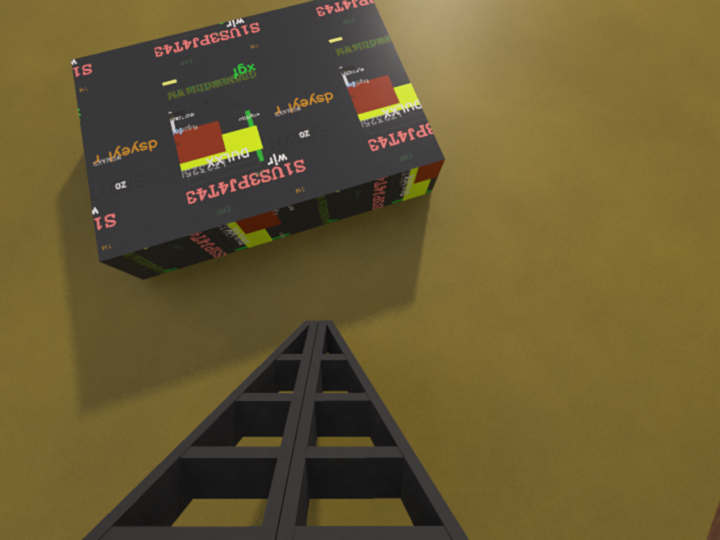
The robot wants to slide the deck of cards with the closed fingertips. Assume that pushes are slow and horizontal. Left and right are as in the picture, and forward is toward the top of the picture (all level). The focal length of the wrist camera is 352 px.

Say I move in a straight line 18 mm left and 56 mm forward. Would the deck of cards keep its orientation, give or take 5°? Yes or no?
Yes

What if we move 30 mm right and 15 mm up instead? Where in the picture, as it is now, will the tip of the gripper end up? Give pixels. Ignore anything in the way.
[451, 327]

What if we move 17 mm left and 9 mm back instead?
[248, 369]
